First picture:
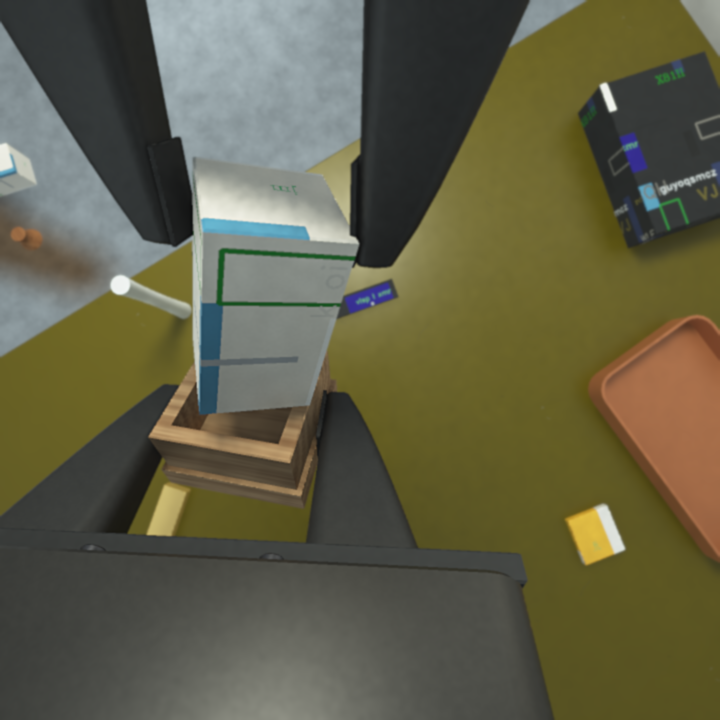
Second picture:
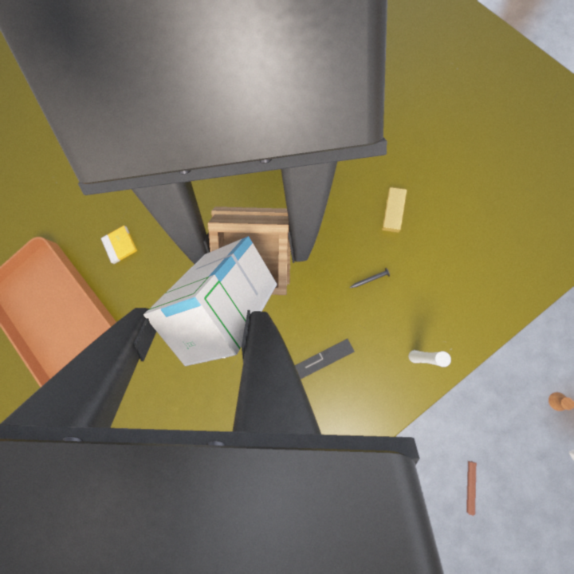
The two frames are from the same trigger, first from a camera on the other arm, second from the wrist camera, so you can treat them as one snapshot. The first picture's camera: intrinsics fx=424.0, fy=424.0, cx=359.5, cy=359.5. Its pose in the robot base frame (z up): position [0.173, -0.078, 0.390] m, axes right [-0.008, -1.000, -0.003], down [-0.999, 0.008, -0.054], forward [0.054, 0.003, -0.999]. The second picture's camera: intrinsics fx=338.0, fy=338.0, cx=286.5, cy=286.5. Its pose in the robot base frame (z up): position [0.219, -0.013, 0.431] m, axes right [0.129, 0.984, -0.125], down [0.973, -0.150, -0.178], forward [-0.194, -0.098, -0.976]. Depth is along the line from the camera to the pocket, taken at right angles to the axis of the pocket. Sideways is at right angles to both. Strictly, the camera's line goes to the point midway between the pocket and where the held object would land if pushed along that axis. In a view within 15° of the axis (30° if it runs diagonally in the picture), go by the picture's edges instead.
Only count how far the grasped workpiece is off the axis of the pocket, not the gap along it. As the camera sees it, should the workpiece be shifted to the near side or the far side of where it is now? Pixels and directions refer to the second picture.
the near side
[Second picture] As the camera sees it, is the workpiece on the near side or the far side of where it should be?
the far side
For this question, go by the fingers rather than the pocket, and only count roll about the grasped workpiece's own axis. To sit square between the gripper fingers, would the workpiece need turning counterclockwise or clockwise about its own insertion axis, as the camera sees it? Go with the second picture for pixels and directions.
Clockwise
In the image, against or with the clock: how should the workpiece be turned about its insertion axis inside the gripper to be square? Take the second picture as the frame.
with the clock
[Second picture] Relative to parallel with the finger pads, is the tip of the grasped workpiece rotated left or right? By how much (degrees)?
15° right
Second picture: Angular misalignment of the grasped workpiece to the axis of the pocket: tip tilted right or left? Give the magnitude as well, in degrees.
12° right
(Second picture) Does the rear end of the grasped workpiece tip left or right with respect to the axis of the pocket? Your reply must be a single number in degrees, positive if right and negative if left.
-12
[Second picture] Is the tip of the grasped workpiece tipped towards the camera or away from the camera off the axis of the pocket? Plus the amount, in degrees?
11° towards
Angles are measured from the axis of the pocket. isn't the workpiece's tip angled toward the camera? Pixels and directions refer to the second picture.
yes
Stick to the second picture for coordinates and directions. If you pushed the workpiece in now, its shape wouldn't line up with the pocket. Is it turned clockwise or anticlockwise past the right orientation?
It's turned anticlockwise past it.
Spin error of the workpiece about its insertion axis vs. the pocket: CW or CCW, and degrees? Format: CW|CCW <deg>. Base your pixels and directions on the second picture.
CCW 29
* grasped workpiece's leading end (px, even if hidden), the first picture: (249, 370)
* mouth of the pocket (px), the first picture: (245, 389)
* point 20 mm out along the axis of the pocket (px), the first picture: (227, 339)
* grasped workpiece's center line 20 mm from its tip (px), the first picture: (257, 312)
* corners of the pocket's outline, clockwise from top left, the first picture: (217, 345), (310, 358), (278, 444), (170, 425)
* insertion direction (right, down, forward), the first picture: [0.01, 0.66, 0.75]
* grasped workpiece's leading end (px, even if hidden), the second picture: (240, 268)
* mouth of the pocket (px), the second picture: (249, 261)
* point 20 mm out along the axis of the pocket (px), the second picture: (243, 278)
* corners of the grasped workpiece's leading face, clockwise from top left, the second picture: (206, 254), (248, 236), (275, 283), (234, 296)
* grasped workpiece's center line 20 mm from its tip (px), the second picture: (222, 292)
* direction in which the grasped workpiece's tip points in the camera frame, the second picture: [0.28, -0.54, 0.80]
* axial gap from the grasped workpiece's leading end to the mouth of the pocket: 8.5 mm
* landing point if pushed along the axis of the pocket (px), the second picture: (243, 261)
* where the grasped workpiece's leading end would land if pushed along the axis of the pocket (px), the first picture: (255, 390)
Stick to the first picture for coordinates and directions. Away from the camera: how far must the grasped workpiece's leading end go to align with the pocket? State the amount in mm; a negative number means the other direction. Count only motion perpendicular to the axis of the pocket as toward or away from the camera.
1.3
